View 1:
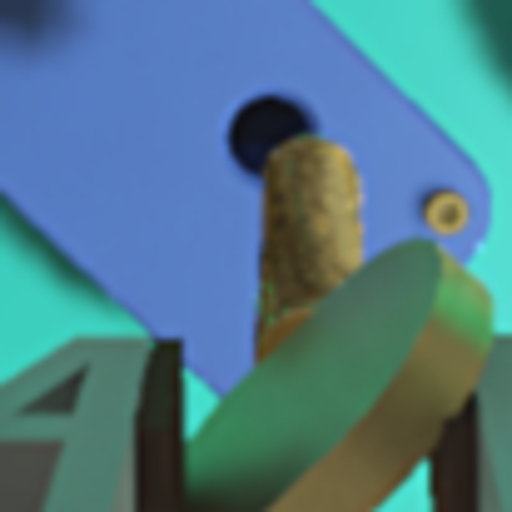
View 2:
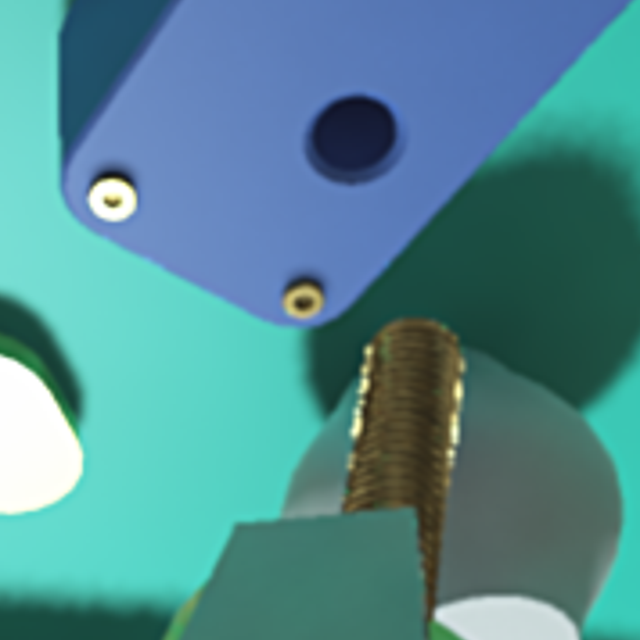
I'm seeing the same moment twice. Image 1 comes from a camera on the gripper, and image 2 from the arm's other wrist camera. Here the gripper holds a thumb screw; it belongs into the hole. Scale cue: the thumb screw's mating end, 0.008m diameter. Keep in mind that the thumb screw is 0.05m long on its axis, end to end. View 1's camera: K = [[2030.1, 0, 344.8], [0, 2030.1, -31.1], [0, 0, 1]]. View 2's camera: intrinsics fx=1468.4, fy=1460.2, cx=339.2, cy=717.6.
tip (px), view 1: (311, 179)
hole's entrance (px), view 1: (270, 138)
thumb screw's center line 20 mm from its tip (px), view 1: (311, 289)
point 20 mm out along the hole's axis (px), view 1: (294, 176)
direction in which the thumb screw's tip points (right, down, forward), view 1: [-0.02, -0.30, 0.95]
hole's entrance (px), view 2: (355, 139)
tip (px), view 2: (416, 354)
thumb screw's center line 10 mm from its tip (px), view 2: (405, 431)
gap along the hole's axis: 29.8 mm
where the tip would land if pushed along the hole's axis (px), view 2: (371, 139)
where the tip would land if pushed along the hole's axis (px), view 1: (272, 122)
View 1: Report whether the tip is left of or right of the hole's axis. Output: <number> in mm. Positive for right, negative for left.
0.3
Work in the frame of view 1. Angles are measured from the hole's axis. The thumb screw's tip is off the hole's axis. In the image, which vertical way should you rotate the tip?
Down
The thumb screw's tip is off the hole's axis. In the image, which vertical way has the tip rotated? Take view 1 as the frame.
Up
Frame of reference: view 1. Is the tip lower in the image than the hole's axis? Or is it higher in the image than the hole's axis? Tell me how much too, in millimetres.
1.5 mm higher
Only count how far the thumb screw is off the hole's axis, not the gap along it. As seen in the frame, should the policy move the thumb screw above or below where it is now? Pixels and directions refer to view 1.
Below
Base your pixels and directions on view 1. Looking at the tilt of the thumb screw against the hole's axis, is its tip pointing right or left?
right
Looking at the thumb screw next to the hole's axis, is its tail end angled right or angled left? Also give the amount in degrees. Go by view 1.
7 deg left
